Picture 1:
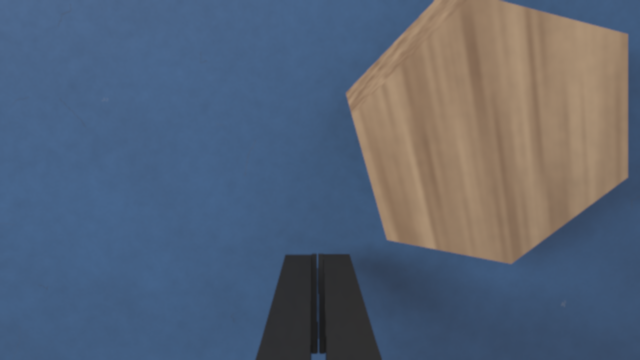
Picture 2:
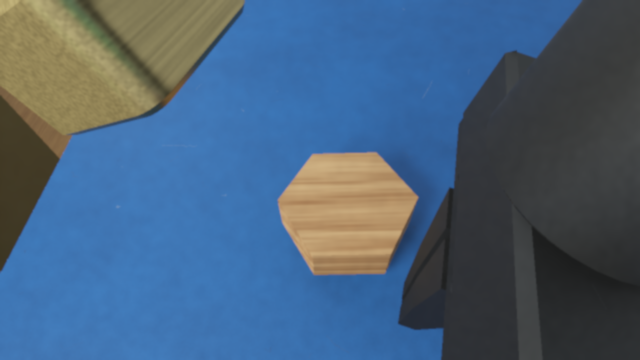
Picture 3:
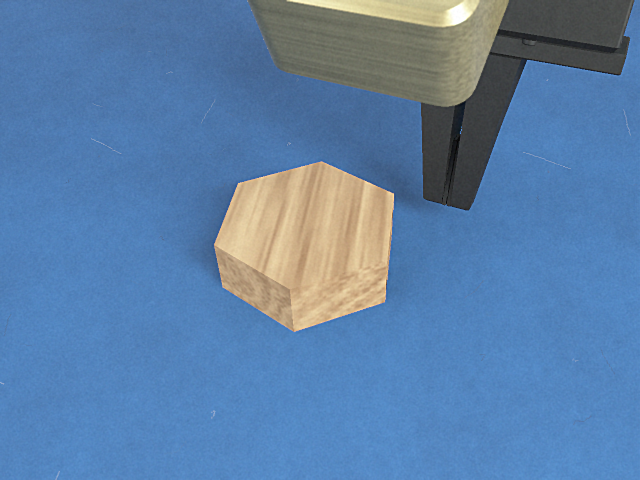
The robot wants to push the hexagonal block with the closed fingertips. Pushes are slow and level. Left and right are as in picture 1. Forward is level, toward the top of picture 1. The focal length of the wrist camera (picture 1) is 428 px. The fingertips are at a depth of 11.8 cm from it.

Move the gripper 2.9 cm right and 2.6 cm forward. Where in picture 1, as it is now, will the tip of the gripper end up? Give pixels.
(430, 174)

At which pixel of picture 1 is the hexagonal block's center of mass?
(478, 132)

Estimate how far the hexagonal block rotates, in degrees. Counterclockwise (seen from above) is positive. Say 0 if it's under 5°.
0

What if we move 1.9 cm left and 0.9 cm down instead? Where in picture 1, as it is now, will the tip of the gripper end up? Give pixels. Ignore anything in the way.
(253, 242)

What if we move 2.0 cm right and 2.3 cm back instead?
(382, 324)
